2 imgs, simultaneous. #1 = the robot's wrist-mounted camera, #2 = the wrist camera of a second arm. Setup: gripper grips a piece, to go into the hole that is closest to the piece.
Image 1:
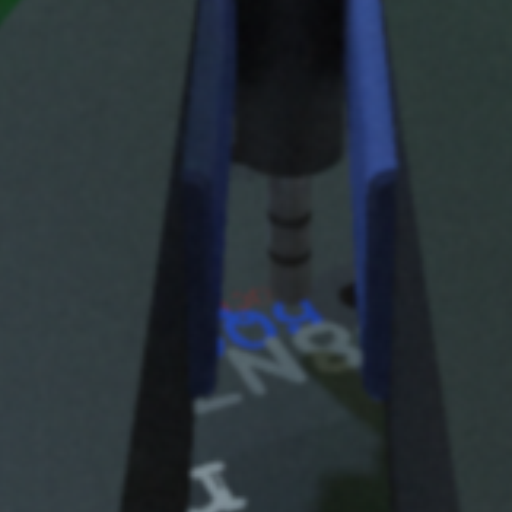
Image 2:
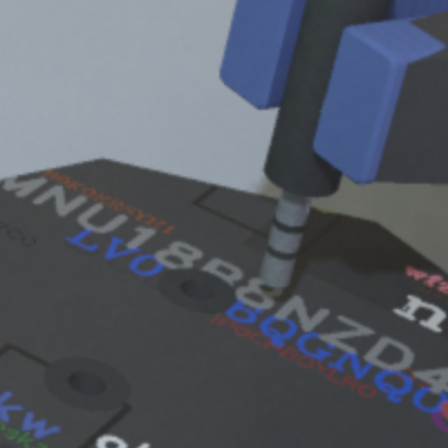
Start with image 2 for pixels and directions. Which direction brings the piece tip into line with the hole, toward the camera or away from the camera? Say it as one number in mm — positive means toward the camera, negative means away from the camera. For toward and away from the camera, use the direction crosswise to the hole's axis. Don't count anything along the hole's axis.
0

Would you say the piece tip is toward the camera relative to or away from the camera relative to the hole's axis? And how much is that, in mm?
0 mm

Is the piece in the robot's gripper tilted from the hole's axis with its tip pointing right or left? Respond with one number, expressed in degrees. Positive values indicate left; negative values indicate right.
0

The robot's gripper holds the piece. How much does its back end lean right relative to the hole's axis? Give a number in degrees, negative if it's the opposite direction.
0

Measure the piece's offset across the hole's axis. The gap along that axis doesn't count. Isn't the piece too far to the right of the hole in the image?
Yes

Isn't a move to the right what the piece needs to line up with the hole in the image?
No

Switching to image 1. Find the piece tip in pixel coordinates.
[289, 297]

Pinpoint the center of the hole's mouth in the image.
[361, 295]

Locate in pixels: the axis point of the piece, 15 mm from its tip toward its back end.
[289, 137]

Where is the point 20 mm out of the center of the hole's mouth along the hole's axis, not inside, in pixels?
[366, 89]

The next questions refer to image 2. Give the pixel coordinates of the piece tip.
[273, 283]

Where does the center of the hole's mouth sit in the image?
[197, 290]

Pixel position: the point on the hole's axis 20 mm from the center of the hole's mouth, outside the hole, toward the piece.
[234, 140]

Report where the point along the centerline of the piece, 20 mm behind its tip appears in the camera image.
[313, 130]

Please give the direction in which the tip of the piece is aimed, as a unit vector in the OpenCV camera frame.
[-0.15, 0.89, 0.43]

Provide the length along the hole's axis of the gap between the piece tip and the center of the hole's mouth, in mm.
4

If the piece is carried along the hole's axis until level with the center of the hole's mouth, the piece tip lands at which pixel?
[265, 310]

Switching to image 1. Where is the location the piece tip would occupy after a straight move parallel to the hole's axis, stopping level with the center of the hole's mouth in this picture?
[289, 335]
